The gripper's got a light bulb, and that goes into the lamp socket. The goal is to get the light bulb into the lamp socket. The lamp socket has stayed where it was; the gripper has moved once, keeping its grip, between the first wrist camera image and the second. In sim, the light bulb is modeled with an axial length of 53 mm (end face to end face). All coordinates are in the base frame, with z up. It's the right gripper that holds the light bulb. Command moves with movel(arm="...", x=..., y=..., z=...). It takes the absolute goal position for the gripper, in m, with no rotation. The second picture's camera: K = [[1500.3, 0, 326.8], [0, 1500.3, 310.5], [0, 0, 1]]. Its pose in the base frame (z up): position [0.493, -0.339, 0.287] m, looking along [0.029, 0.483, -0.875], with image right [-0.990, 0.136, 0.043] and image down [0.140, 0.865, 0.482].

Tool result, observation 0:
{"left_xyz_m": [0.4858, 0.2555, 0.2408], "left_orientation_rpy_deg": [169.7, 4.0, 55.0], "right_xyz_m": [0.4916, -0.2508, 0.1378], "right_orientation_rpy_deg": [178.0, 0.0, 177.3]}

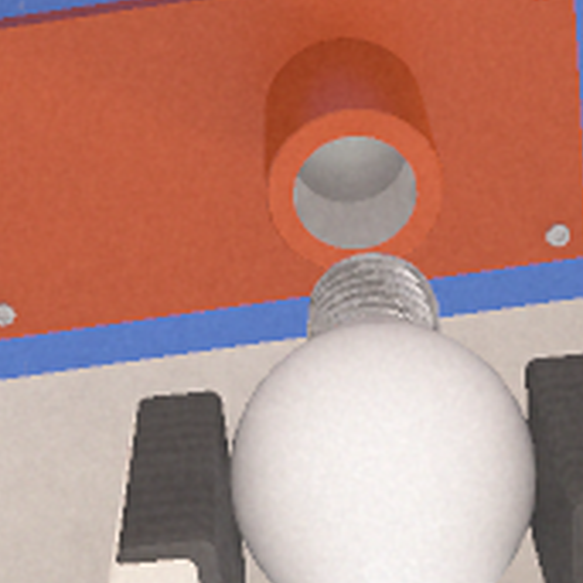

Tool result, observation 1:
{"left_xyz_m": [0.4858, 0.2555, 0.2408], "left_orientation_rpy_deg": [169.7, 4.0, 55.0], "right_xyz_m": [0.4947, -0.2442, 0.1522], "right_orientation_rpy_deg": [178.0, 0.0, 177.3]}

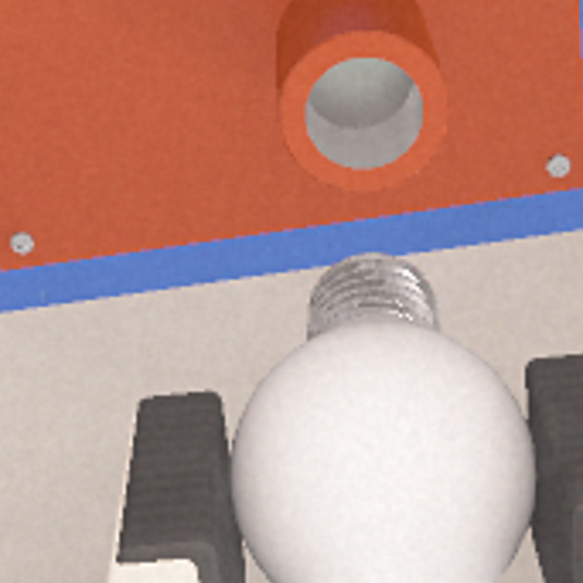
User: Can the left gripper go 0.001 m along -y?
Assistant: movel(arm="left", x=0.4858, y=0.2545, z=0.2408)
